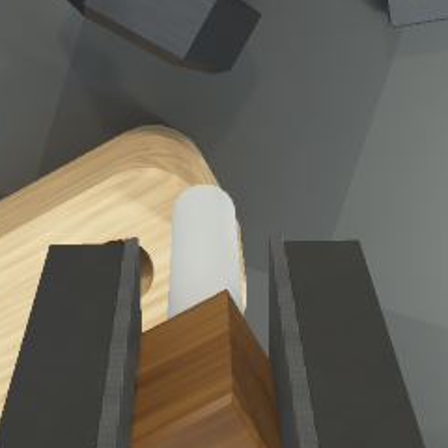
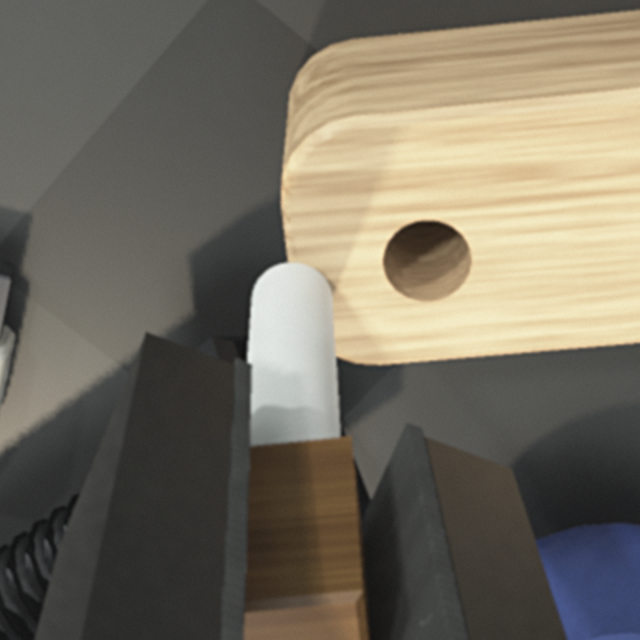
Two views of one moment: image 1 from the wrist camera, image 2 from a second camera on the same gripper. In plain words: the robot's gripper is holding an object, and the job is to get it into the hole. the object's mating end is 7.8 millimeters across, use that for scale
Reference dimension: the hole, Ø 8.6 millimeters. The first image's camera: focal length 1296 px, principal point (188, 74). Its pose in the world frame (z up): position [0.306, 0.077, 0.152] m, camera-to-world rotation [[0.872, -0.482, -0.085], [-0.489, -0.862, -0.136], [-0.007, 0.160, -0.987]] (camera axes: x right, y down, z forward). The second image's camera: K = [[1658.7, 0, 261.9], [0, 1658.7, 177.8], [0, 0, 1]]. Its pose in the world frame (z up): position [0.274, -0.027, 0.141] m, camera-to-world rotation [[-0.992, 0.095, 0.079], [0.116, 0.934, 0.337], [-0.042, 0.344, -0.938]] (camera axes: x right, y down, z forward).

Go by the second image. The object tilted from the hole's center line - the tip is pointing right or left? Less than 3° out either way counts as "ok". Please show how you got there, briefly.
Tip at (292, 298)
50 mm back along its center line: (290, 562)
If it were straight, that would be at (274, 597)
The difference has a component of 18.2 px right
At about 14.56 px/mm, that's 18.2 / 14.56 = 1.2 mm
Its back end leans asin(1.2 / 50) = 1° that way, so its tip points left
Answer: ok
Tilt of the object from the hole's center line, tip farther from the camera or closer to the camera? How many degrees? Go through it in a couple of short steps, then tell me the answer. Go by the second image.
Tip at (292, 298)
50 mm back along its center line: (290, 562)
If it were straight, that would be at (274, 597)
The difference has a component of 34.2 px closer to the camera
At about 12.49 px/mm, that's 34.2 / 12.49 = 2.7 mm
Its back end leans asin(2.7 / 50) = 3° that way, so its tip points farther from the camera
Answer: Farther, 3°
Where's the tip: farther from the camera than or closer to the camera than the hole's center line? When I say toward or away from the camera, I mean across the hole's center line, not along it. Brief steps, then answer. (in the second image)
The second image: tip at (292, 298), hole at (427, 261)
The first image: tip at (203, 212), hole at (120, 271)
Let g be the gap along the axis, d the offset away from the second image's camera, and s the offset to the right in the second image
s ≈ -13.2 mm
In the second image it looks 2.0 mm out along the axis: 0.39 g + 0.91 d + 0.1 s = 2.0
In the first image it looks -9.2 mm out along the axis: 0.31 g - 0.77 d + 0.56 s = -9.2
Solving: g = 1.6 mm, d = 3.0 mm
Answer: Farther
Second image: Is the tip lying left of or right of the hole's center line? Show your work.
Tip at (292, 298), hole at (427, 261)
Gap along the axis ≈ 1.5 mm
Pushed straight in, it lands at (292, 292)
Its miss has a component of 135.3 px left
Scale that way ≈ 10.28 px/mm
Offset = 135.3 / 10.28 = 13.2 mm
Answer: Left
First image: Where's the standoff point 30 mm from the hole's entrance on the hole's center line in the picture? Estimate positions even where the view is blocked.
(103, 360)
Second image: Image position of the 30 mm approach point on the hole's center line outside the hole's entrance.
(446, 407)
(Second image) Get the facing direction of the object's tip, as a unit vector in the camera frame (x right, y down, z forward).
[0.02, -0.29, 0.96]
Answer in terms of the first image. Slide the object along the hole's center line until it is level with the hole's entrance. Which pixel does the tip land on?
(203, 209)
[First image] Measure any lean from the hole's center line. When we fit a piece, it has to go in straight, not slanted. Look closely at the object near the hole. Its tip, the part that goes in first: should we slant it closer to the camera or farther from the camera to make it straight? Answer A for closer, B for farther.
B
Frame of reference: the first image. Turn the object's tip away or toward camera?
away
